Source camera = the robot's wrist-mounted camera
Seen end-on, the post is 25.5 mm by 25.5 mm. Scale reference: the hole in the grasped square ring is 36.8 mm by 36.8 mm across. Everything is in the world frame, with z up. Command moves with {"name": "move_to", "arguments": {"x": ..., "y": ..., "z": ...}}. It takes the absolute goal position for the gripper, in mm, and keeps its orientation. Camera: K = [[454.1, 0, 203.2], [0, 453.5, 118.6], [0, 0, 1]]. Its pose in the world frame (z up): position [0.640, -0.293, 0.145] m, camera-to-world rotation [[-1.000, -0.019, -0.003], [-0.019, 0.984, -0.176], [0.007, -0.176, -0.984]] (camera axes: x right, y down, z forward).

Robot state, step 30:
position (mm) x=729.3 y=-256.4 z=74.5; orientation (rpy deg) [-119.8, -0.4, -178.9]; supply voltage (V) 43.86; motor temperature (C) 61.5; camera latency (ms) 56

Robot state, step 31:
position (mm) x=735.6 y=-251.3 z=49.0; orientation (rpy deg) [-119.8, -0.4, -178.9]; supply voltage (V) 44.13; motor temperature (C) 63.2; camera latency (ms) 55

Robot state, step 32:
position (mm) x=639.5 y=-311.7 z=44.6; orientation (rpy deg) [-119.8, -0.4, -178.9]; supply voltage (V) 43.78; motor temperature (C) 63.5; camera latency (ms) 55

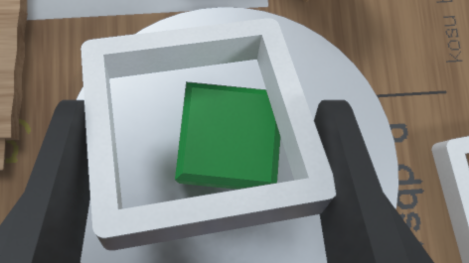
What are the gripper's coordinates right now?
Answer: x=639.5 y=-311.7 z=44.6
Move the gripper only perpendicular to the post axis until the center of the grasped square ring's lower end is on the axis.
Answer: {"name": "move_to", "arguments": {"x": 631.4, "y": -313.2, "z": 44.6}}
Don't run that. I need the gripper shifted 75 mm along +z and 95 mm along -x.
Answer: {"name": "move_to", "arguments": {"x": 544.5, "y": -311.7, "z": 119.6}}
